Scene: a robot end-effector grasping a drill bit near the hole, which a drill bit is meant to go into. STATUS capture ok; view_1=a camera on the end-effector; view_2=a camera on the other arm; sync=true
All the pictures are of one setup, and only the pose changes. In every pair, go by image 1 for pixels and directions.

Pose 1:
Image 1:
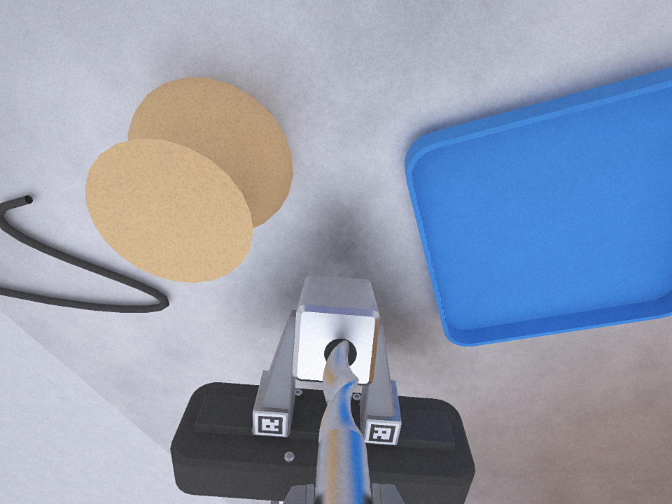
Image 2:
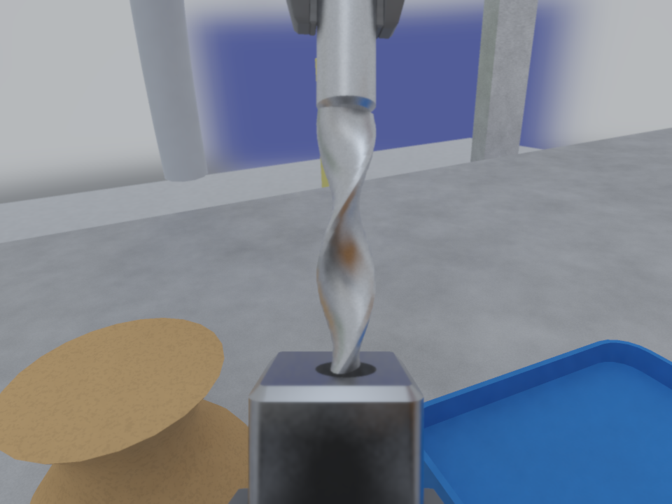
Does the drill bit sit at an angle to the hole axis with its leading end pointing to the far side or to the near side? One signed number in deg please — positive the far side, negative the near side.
0
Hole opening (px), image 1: (340, 353)
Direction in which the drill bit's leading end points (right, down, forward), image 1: [0.00, -0.21, 0.98]

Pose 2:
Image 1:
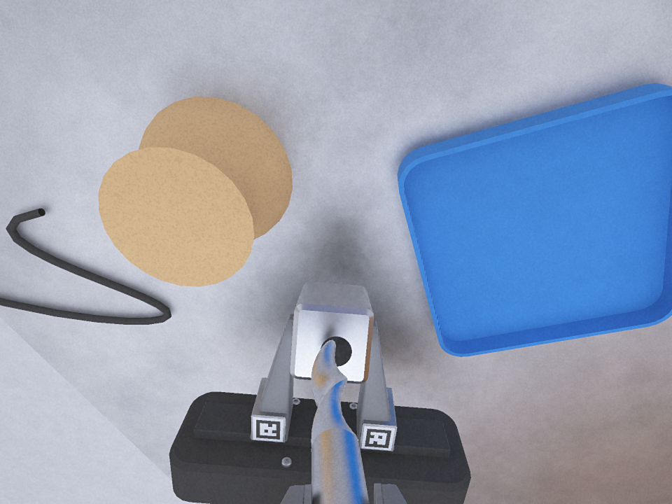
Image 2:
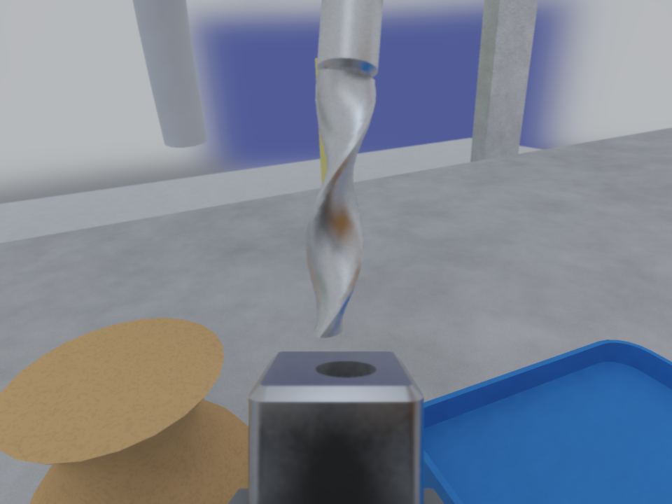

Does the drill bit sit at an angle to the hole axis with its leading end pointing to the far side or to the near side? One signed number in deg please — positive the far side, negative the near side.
-4
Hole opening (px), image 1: (336, 351)
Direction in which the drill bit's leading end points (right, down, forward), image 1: [-0.06, -0.21, 0.98]
